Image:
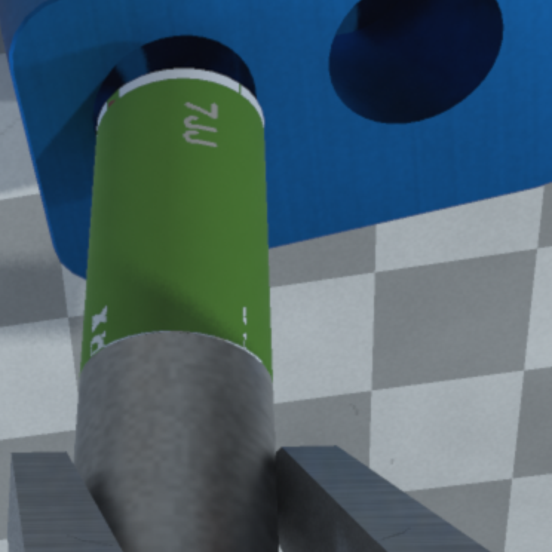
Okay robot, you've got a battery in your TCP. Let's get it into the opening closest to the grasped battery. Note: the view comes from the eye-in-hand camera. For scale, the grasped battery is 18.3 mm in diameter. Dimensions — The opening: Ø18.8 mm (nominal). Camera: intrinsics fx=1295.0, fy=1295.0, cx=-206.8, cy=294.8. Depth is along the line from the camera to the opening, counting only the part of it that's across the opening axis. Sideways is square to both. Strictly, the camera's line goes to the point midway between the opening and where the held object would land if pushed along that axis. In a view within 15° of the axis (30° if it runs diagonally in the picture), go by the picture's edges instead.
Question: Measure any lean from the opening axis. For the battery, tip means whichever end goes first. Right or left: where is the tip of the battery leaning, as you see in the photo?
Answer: right

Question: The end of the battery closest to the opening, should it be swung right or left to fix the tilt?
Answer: It should be swung left.

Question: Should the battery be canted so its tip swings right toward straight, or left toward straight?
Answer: Left

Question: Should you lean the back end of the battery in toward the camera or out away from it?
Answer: toward

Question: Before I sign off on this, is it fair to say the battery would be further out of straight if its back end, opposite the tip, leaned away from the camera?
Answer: Yes

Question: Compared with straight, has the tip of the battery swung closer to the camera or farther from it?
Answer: closer
